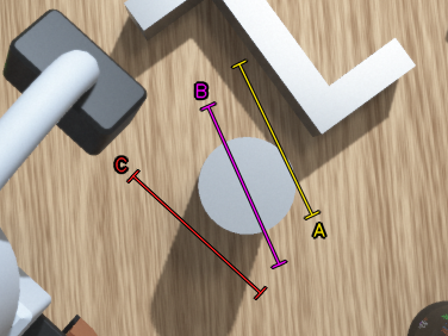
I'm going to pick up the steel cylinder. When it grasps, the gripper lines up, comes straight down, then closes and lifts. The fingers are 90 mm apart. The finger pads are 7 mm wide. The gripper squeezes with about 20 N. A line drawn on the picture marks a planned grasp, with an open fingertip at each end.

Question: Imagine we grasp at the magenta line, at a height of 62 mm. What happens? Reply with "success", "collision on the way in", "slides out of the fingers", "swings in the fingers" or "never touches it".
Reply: success
